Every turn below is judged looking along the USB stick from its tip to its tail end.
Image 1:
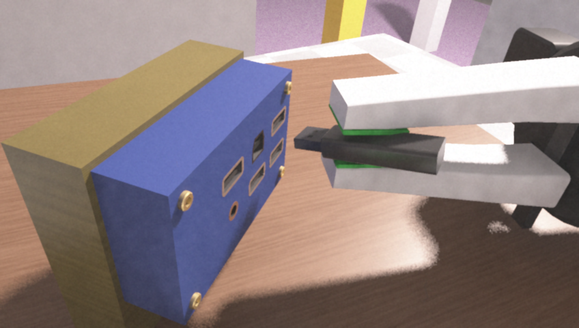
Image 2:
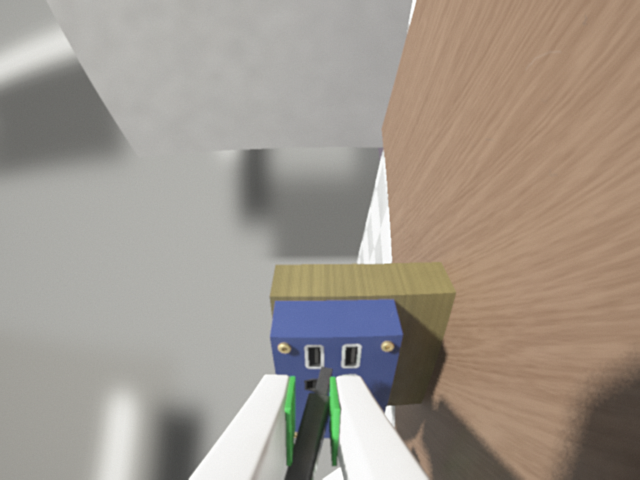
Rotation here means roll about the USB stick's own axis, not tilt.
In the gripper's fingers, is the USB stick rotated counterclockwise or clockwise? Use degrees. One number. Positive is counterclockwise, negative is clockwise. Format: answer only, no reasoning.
-0.9

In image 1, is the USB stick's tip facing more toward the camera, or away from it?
away
